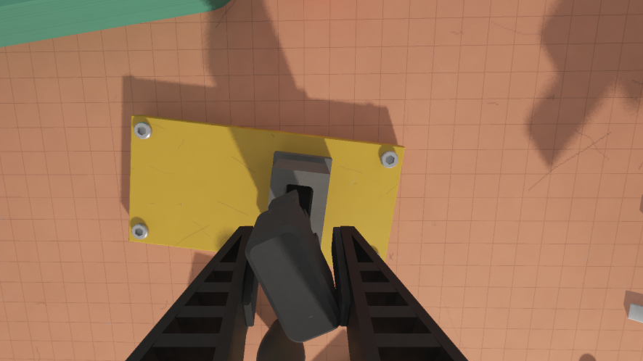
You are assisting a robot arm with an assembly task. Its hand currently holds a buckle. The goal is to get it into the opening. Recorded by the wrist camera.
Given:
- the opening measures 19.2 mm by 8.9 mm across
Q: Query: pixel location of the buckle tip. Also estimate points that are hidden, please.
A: (295,218)
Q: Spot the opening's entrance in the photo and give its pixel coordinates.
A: (295,215)
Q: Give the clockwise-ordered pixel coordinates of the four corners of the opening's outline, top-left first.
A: (284,183), (314,186), (306,246), (278,242)
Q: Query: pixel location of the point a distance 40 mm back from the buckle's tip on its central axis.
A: (294,287)
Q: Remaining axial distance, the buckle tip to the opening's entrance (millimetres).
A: 4.7 mm
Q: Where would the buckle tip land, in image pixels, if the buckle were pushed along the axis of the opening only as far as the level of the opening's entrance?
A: (295,214)
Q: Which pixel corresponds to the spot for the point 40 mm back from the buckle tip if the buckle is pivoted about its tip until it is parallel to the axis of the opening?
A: (286,286)
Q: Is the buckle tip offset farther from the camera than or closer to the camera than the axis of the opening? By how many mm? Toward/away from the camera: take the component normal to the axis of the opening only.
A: Closer, 0.3 mm
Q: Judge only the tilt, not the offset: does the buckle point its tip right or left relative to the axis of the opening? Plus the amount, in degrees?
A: Left, 2°
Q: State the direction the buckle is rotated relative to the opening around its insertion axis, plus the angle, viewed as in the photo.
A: counterclockwise, 31°
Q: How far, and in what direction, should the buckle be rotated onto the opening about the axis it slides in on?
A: 31 degrees clockwise
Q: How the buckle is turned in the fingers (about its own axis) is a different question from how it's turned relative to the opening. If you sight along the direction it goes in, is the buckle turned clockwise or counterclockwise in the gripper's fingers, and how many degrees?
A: Counterclockwise, 24 degrees
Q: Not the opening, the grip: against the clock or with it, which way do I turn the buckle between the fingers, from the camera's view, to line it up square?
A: with
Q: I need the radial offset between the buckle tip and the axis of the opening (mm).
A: 0.3 mm
